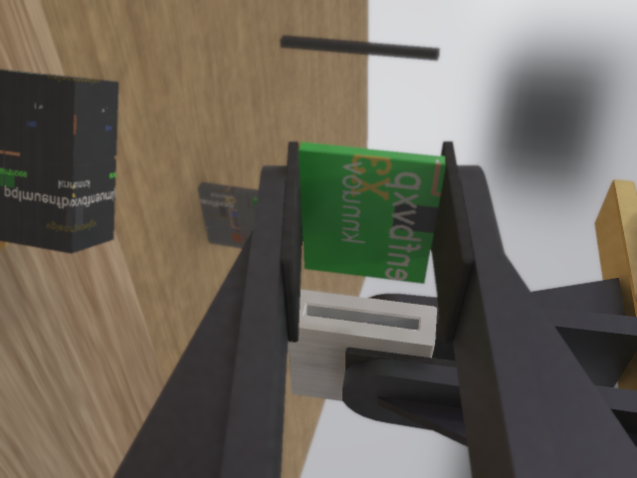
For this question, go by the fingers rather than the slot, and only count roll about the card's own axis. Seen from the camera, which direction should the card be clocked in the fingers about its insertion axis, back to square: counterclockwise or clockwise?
counterclockwise
